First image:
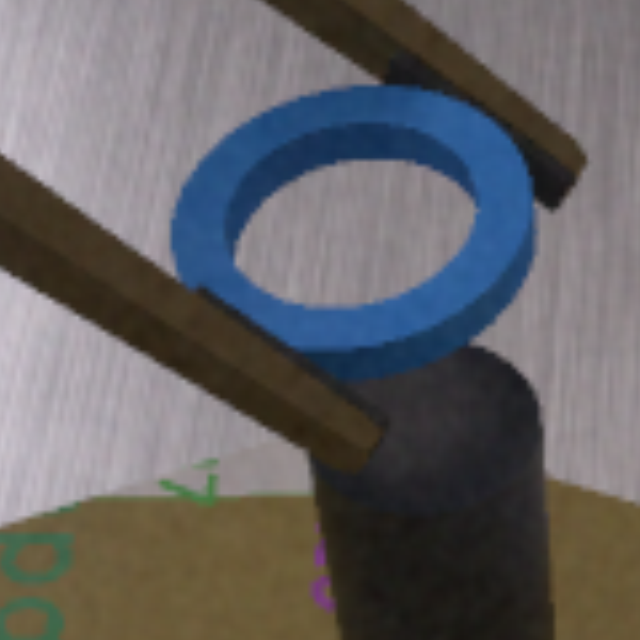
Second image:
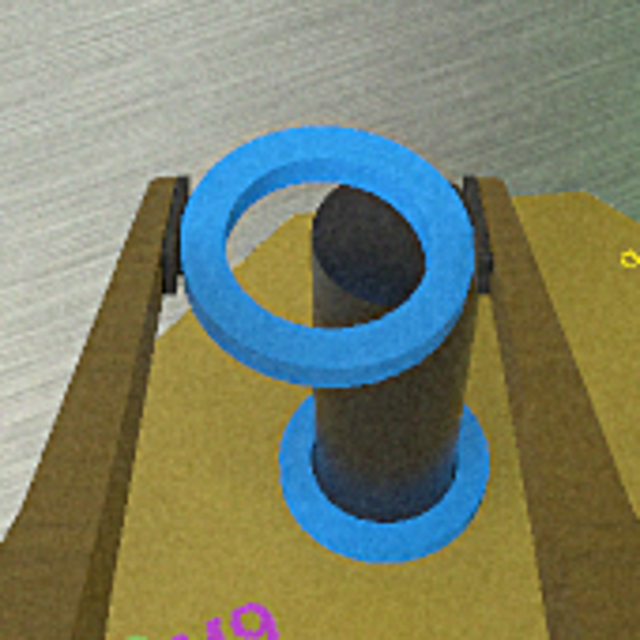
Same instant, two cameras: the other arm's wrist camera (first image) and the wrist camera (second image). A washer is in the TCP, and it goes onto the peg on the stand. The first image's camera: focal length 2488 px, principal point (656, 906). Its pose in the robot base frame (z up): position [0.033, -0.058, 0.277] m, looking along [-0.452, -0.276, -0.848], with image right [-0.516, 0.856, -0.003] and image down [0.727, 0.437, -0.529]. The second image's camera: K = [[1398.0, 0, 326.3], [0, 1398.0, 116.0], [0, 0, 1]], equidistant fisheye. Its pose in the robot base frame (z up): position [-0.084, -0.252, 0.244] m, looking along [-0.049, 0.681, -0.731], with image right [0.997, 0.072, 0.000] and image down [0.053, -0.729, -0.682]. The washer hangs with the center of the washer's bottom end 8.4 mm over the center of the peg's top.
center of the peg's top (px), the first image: (423, 423)
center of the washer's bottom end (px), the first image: (359, 248)
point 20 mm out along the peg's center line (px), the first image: (402, 248)
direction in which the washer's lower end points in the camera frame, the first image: [0.08, 0.50, 0.86]
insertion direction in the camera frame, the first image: [0.00, 0.53, 0.85]
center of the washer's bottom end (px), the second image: (325, 262)
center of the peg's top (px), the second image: (399, 234)
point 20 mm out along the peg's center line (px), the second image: (407, 116)
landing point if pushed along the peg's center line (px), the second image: (325, 308)
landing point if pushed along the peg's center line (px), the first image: (369, 320)
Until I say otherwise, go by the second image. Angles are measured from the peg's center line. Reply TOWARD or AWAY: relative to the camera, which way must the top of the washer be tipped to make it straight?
AWAY
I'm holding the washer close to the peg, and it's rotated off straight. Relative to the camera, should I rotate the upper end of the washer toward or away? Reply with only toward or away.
away
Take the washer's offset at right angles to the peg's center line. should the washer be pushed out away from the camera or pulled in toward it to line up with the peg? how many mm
pushed out away from the camera, 10.7 mm
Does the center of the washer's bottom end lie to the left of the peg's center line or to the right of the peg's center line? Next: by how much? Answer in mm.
8.1 mm left
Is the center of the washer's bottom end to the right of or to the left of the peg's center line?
left
